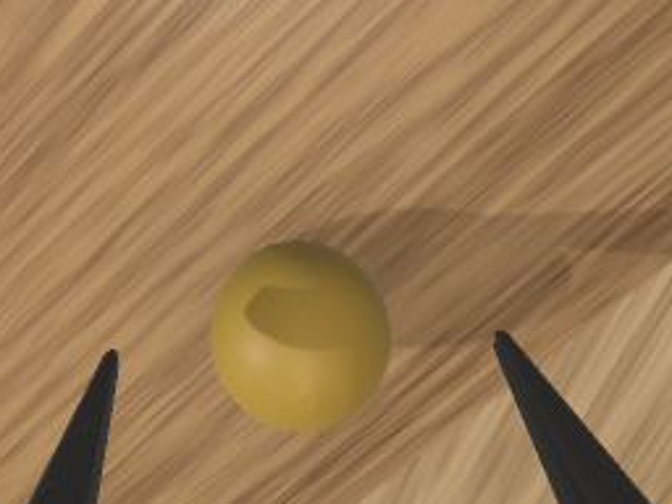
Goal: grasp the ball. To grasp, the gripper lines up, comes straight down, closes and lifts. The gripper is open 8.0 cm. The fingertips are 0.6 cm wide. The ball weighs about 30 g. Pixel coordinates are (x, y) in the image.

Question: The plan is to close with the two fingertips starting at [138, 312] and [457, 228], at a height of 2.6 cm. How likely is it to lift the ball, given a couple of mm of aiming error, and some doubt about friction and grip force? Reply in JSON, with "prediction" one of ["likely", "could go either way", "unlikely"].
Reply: {"prediction": "unlikely"}
